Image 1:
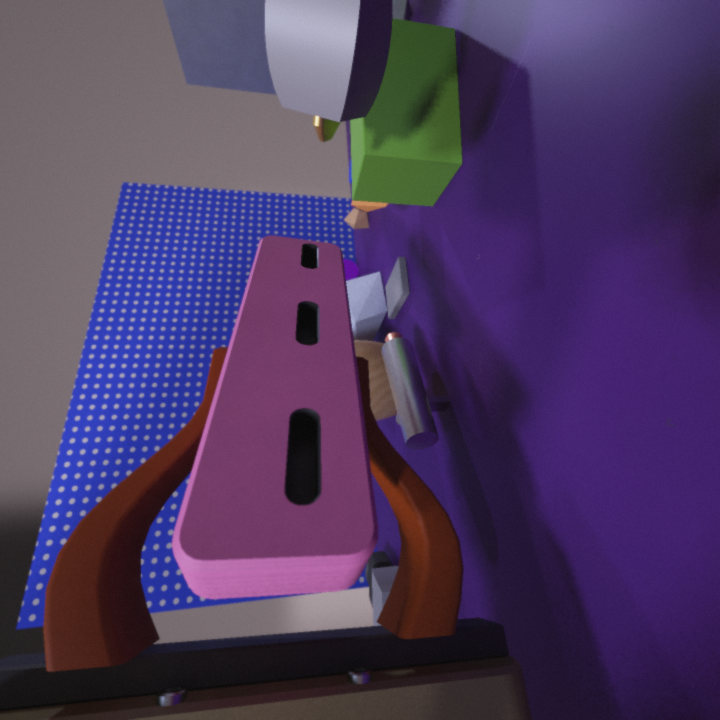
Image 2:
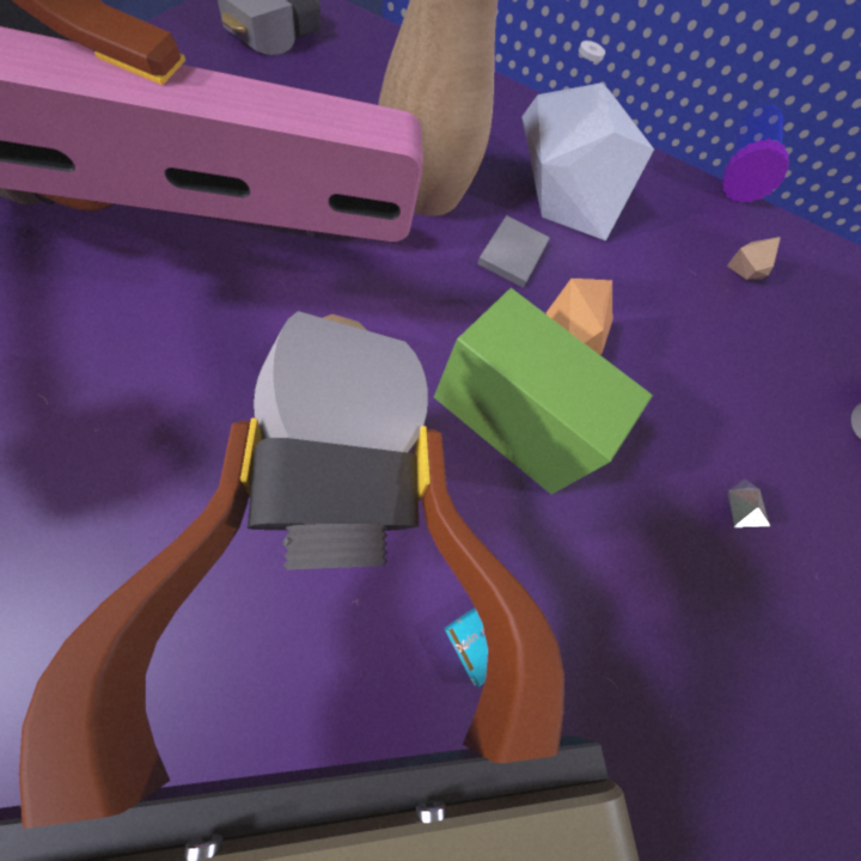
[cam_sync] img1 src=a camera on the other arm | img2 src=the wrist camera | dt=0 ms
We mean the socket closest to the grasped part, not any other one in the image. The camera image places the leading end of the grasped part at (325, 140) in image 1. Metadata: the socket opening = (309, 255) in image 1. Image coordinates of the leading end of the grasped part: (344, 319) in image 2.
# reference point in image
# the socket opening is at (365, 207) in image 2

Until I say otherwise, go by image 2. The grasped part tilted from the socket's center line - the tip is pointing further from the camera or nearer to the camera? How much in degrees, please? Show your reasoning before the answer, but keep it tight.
Tip at (344, 319)
50 mm back along its center line: (339, 491)
If it were straight, that would be at (338, 491)
The difference has a component of 0.4 px further from the camera
At about 0.74 px/mm, that's 0.4 / 0.74 = 0.5 mm
Its rear end leans asin(0.5 / 50) = 1° that way, so its tip points nearer to the camera
Answer: Nearer, 1°
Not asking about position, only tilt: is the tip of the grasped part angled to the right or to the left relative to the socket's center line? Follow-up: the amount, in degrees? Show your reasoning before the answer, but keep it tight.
Tip at (344, 319)
50 mm back along its center line: (339, 491)
If it were straight, that would be at (338, 491)
The difference has a component of 1.6 px to the right
At about 4.09 px/mm, that's 1.6 / 4.09 = 0.4 mm
Its rear end leans asin(0.4 / 50) = 0° that way
Answer: 0°
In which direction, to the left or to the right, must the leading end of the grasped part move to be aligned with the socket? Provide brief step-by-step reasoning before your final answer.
Tip at (344, 319), socket at (365, 207)
Gap along the axis ≈ 41.5 mm
Pushed straight in, it lands at (349, 208)
Its miss has a component of 15.8 px to the left
Scale that way ≈ 3.18 px/mm
Offset = 15.8 / 3.18 = 5.0 mm
Answer: Right
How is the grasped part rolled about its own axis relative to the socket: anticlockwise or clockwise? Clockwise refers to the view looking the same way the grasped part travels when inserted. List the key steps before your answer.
Across its tip, its midline runs from (330, 315) to (358, 323)
Matched to the socket, that would run from (329, 317) to (360, 320)
So it's rolled about 20° clockwise
Answer: Clockwise
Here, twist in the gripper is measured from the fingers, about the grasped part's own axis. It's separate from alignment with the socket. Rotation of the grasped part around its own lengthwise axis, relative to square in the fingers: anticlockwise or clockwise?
Clockwise
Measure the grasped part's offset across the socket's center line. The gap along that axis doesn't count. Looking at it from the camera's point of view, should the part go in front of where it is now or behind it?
front
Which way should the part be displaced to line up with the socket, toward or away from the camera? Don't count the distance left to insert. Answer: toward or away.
toward
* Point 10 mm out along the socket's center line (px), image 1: (312, 231)
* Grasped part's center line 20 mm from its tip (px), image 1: (334, 57)
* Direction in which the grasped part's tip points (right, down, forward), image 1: [-0.19, 0.74, 0.64]
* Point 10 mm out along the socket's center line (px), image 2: (364, 231)
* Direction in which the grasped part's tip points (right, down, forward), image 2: [-0.04, -0.95, 0.31]
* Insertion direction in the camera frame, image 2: [-0.03, -0.95, 0.32]
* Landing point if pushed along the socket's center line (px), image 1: (313, 261)
